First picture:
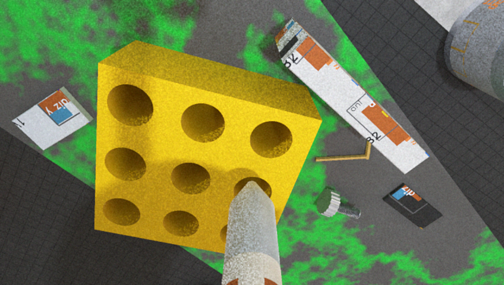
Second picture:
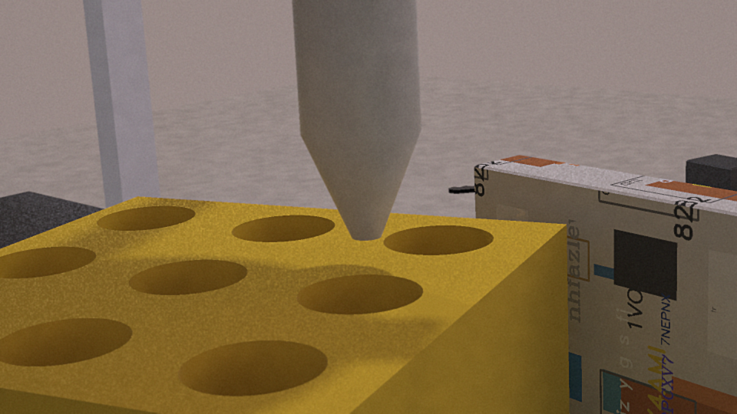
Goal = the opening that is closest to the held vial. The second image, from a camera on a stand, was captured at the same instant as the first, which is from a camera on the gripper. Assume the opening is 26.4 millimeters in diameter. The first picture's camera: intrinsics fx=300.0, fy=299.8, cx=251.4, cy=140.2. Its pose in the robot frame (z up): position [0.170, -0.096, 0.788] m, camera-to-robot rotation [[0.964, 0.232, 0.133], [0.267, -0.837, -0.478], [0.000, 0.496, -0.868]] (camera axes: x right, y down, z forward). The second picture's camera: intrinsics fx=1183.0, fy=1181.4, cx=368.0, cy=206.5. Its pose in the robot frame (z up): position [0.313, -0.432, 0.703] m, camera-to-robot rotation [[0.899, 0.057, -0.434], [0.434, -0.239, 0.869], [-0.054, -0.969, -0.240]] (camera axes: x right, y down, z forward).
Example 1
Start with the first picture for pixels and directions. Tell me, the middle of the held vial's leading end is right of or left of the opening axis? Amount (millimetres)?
0.5 mm left
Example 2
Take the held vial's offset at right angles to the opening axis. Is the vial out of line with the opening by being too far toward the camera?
Yes
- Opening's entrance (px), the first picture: [252, 192]
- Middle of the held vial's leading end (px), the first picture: [251, 185]
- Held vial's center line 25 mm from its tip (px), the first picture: [251, 211]
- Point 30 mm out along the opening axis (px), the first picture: [252, 224]
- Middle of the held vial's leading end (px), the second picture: [366, 237]
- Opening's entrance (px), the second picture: [359, 293]
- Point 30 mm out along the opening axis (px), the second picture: [351, 152]
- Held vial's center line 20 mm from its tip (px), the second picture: [361, 146]
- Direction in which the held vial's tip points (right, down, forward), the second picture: [0.05, 0.97, 0.22]
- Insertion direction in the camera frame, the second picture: [0.05, 0.97, 0.24]
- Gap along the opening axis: 8.6 mm
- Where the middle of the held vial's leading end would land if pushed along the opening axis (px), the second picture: [368, 274]
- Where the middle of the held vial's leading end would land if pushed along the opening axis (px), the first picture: [251, 176]
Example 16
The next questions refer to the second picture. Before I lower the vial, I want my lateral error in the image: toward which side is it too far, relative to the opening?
The right.
